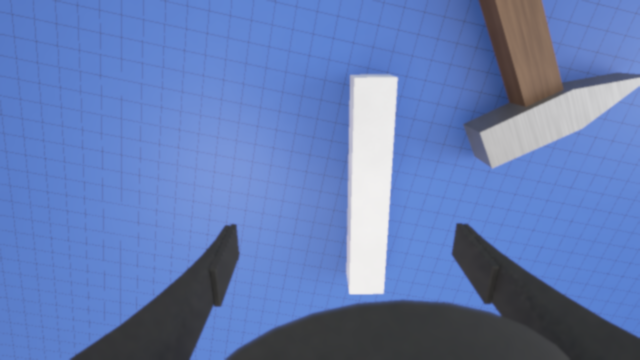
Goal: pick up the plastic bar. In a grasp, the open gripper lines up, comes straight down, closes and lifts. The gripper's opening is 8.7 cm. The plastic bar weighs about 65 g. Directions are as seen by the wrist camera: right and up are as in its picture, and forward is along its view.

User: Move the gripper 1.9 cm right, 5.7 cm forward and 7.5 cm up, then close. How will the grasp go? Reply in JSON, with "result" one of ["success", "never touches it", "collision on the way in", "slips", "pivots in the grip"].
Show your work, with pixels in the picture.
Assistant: Open fingertips: (295, 89) and (448, 89)
Their height above the table: 1.0 cm
Way in: clear.
The fingers overlap it by 1.3 cm from their tips.
Width at the pads: 2.2 cm
Once gripped, the pads press on it head-on.
Weight: about 65 g
Center of mass: (367, 191), 6.2 cm horizontally from the middle of where it's gripped
The pads can hold that.
Answer: {"result": "success"}
